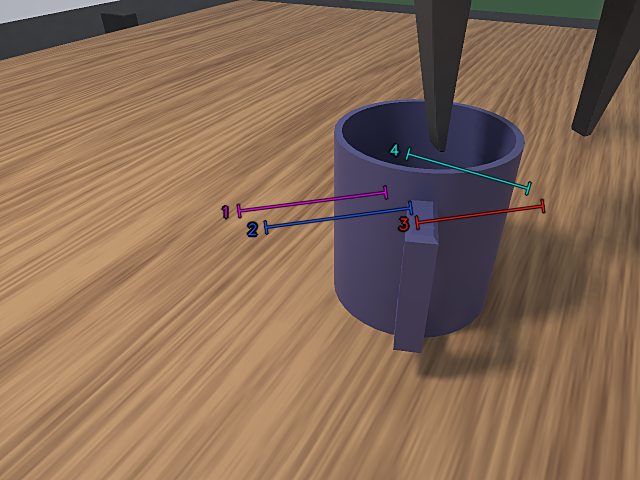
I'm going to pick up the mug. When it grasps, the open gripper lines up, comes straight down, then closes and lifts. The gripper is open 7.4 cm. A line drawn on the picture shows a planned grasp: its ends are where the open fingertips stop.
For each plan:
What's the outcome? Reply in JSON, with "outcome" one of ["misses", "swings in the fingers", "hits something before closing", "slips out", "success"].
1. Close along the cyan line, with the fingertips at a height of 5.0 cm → {"outcome": "misses"}
